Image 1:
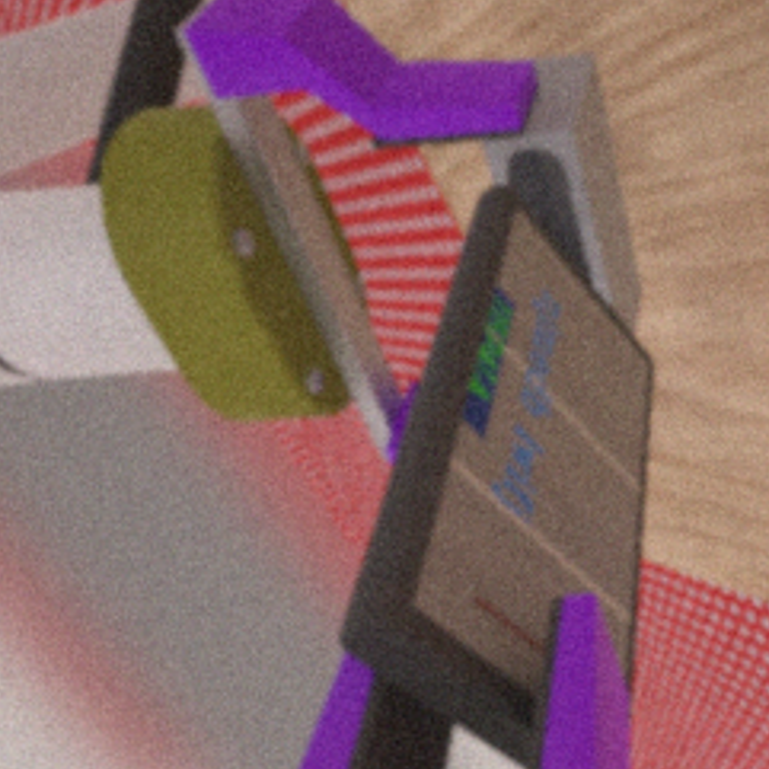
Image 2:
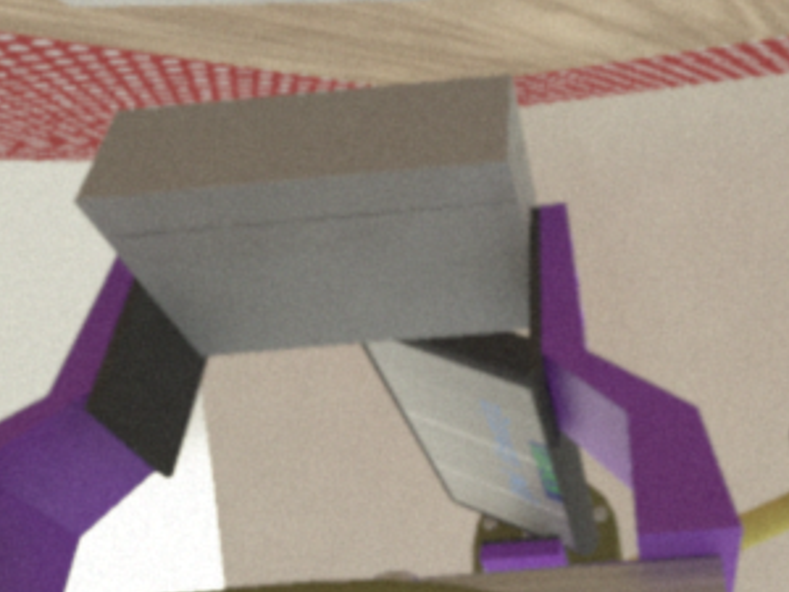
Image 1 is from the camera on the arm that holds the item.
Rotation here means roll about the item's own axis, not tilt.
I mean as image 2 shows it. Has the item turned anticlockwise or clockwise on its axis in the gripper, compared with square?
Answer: clockwise
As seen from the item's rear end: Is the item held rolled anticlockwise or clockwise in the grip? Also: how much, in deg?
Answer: 26.2° anticlockwise
